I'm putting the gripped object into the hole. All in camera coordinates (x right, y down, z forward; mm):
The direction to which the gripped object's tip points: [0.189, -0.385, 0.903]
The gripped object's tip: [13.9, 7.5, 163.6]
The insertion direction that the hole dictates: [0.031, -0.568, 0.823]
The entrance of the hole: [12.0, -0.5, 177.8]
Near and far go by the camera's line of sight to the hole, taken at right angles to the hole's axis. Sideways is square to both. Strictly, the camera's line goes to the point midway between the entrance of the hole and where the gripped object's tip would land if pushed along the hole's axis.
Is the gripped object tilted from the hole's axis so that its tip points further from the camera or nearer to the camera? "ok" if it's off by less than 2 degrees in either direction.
further

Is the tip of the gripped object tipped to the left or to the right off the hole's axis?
right

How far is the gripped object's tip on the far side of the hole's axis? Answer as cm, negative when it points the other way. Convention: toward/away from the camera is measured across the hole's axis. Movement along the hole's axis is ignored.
-0.12

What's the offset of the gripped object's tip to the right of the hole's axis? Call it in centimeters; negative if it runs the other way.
0.25
